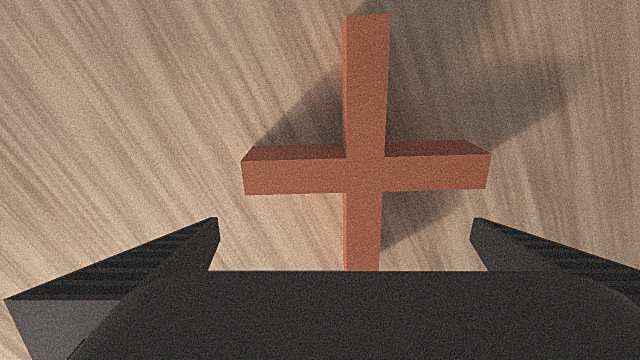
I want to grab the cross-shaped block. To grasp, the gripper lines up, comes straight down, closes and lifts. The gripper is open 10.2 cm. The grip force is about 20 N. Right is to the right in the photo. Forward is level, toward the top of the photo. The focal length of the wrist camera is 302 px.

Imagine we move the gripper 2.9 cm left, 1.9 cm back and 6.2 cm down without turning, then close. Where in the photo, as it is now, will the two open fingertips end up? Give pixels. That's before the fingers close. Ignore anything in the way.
[206, 204] and [371, 204]

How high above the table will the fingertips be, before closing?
1.2 cm

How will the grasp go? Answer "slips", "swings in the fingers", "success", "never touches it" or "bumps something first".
bumps something first
